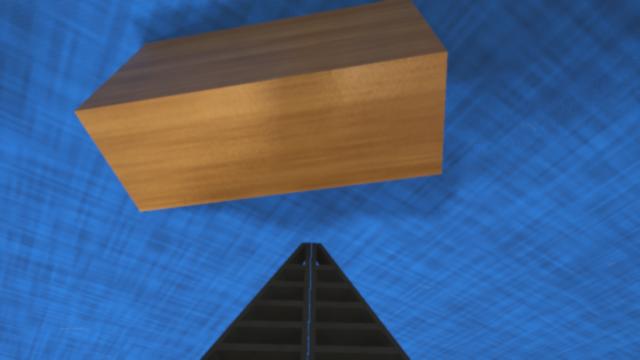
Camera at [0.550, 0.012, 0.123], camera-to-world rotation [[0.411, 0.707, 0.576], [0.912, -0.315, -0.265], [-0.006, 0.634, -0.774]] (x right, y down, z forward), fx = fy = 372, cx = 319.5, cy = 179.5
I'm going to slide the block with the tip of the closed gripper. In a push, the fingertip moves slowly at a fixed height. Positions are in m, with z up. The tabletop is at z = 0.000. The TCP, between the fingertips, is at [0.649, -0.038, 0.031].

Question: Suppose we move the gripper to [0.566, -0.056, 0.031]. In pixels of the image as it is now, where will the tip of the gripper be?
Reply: [116, 83]

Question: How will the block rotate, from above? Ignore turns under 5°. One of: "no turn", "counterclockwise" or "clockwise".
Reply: clockwise
